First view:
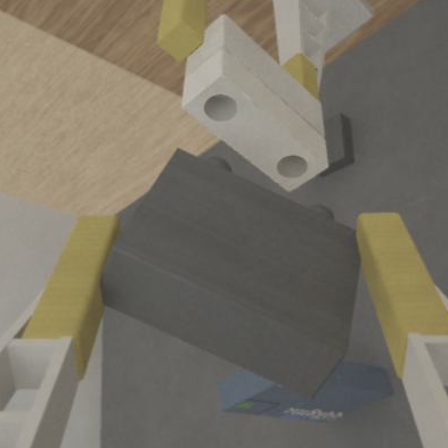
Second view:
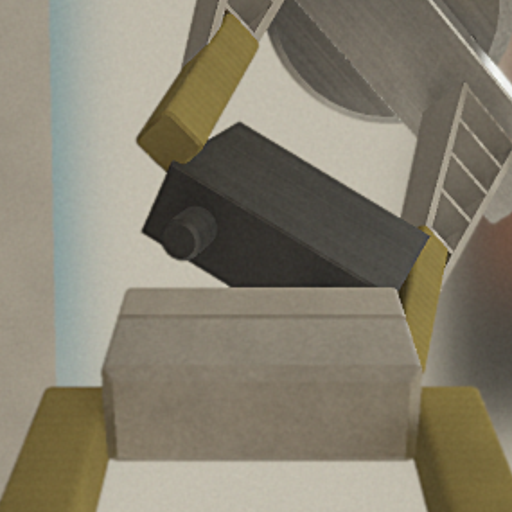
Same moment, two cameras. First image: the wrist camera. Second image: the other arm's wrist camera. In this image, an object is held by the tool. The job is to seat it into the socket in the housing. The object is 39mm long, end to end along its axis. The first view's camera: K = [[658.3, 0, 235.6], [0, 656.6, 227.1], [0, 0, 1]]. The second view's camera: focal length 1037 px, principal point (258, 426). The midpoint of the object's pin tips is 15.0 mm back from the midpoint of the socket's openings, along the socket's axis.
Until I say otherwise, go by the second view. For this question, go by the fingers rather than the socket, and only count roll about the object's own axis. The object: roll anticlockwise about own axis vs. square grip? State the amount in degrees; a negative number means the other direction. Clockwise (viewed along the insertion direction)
-21
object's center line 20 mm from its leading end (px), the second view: (286, 240)
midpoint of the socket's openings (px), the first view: (258, 138)
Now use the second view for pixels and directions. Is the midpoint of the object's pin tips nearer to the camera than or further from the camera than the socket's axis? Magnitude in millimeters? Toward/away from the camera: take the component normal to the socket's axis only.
nearer, 0.6 mm
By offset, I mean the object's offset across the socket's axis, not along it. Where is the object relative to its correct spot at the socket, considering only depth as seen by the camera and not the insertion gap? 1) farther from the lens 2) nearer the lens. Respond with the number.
2
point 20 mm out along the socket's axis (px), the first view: (258, 206)
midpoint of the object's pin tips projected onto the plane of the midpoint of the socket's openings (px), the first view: (267, 142)
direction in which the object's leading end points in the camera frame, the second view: [-0.31, 0.44, -0.84]
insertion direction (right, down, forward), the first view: [0.01, -0.74, 0.67]
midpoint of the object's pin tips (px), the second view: (246, 282)
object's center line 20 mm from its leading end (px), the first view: (244, 252)
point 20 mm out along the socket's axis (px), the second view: (260, 274)
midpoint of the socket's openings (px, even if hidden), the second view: (261, 330)
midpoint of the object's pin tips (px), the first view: (268, 192)
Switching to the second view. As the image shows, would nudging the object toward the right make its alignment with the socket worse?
No
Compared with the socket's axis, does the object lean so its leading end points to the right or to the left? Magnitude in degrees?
left, 18 degrees
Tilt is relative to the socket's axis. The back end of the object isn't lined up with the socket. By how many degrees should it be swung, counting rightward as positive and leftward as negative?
-18°
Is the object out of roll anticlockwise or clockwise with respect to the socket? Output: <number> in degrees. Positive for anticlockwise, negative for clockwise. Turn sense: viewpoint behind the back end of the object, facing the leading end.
26
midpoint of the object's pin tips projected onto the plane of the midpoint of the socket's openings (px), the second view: (244, 325)
